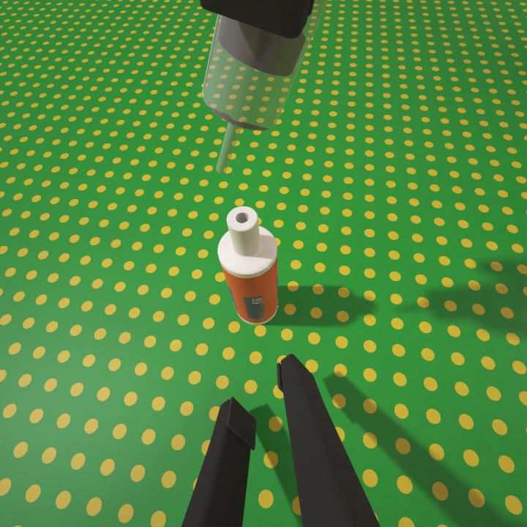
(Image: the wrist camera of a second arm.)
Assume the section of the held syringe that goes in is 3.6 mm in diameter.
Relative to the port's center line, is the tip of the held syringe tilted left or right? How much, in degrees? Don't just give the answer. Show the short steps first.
Tip at [221, 170]
30 mm back along its center line: [255, 57]
If it were straight, that would be at [196, 56]
The difference has a component of 59.3 px right
At about 4.83 px/mm, that's 59.3 / 4.83 = 12.3 mm
Its top leans asin(12.3 / 30) = 24° that way, so its tip points left
Answer: 24° left
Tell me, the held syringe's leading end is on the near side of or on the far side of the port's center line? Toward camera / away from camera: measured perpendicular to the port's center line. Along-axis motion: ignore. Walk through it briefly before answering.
Tip at [221, 170], port at [242, 217]
Gap along the axis ≈ 24.4 mm
Pushed straight in, it lands at [232, 222]
Its miss has a component of 3.1 px to the near side
Scale that way ≈ 2.23 px/mm
Offset = 3.1 / 2.23 = 1.4 mm
Answer: Near side
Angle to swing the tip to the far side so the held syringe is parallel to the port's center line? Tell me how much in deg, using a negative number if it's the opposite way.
3
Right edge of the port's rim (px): [248, 216]
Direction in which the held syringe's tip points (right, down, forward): [-0.36, 0.56, 0.75]
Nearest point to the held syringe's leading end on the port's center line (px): [233, 164]
